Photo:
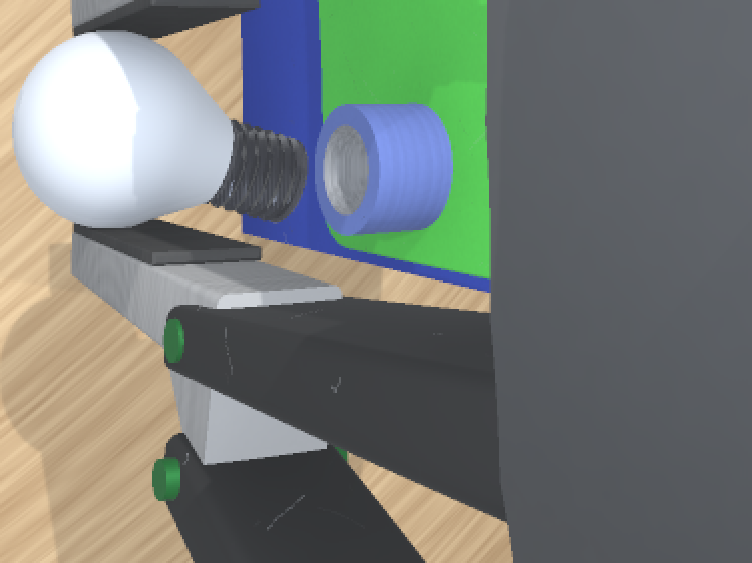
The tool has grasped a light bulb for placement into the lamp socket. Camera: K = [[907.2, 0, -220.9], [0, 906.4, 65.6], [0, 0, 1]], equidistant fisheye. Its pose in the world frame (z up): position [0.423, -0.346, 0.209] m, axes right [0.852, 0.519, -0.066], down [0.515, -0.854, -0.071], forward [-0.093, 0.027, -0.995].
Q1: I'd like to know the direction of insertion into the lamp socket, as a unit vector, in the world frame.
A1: [0.86, 0.51, 0.00]

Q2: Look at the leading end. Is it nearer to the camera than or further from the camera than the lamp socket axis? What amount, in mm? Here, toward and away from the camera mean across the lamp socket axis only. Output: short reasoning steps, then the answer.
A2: Leading end at [286, 181], lamp socket at [345, 170]
Gap along the axis ≈ 11.0 mm
Pushed straight in, it lands at [343, 179]
Its miss has a component of 1.6 px further from the camera
Scale that way ≈ 3.1 px/mm
Offset = 1.6 / 3.1 = 0.5 mm
Answer: 0.5 mm further

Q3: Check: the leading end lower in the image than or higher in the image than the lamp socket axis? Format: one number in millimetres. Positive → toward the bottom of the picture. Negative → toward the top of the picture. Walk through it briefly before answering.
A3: Leading end at [286, 181], lamp socket at [345, 170]
Gap along the axis ≈ 11.0 mm
Pushed straight in, it lands at [343, 179]
Its miss has a component of 8.8 px toward the bottom of the picture
Scale that way ≈ 6.25 px/mm
Offset = 8.8 / 6.25 = 1.4 mm
Answer: 1.4

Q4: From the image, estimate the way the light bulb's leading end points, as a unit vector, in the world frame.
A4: [0.97, 0.26, 0.00]

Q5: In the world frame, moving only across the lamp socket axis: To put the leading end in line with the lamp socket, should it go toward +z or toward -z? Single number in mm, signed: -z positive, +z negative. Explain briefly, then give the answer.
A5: Move toward the bottom of the picture ≈ -1.4 mm, along [0.51, -0.86, 0.06]
Move further from the camera ≈ -0.5 mm, along [0.03, -0.05, -1.00]
z: -1.4 × 0.06 + -0.5 × -1.0 = 0.4 mm
Answer: -0.4

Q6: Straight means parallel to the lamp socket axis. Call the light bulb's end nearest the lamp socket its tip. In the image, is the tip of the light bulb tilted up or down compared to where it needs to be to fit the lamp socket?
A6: down

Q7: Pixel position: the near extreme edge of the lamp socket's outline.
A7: [368, 169]

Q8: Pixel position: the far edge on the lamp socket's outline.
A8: [323, 171]

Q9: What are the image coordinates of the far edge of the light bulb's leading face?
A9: [267, 182]

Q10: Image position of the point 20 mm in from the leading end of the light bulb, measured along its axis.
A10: [177, 149]

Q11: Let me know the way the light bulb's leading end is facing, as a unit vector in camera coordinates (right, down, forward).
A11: [0.96, 0.27, -0.08]

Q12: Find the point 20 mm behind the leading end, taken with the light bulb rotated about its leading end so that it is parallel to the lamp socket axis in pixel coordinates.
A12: [172, 185]

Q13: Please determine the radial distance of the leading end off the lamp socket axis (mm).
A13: 1.5
